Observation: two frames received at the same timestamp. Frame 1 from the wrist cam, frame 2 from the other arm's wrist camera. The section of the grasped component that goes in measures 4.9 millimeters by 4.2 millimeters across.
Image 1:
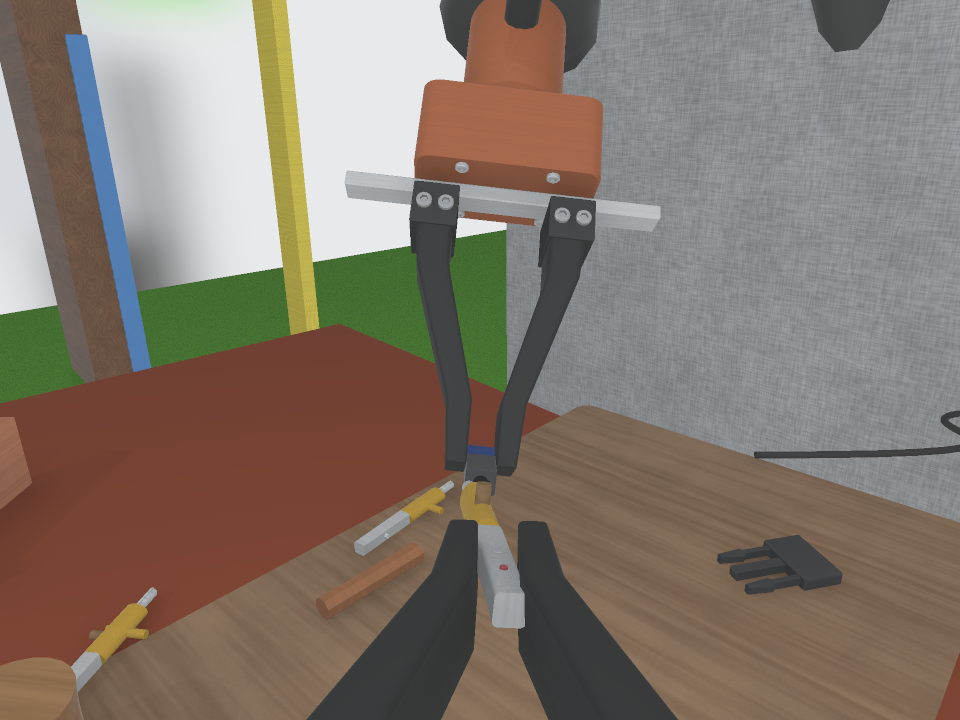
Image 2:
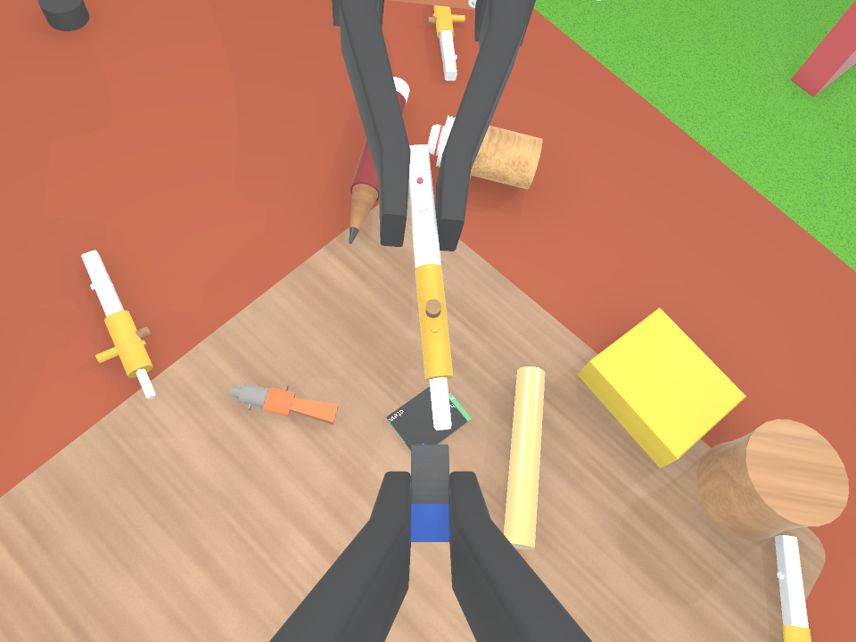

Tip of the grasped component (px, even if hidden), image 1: (468, 486)
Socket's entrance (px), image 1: (480, 482)
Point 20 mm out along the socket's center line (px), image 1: (481, 507)
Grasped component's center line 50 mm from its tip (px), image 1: (489, 547)
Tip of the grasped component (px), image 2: (444, 429)
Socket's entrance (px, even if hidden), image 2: (430, 445)
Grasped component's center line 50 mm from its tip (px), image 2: (426, 253)
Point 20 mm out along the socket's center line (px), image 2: (429, 372)
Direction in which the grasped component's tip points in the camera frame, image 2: [0.10, 0.97, -0.21]
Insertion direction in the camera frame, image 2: [0.00, 0.95, -0.30]
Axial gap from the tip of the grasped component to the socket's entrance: 4.3 mm
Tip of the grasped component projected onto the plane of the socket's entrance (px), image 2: (444, 445)
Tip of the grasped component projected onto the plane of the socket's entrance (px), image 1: (468, 481)
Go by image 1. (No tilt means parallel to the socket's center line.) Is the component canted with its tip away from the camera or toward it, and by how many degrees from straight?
Tip away from the camera, 4°
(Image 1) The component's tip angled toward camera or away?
away
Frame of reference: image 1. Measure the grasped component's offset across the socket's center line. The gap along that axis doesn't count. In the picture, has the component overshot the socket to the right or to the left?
It has overshot to the left.
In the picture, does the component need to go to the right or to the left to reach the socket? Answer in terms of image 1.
It needs to go to the right.
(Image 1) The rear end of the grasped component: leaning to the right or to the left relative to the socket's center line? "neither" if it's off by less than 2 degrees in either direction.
Right
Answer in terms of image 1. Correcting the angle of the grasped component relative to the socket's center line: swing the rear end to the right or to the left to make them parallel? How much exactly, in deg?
Left, 6 degrees
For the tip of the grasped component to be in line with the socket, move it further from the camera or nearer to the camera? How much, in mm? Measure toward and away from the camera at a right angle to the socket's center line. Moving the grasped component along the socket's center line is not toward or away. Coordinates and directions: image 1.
Further, 0.5 mm
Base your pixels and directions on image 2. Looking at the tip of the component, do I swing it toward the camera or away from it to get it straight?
Toward
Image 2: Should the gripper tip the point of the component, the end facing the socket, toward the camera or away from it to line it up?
Toward the camera
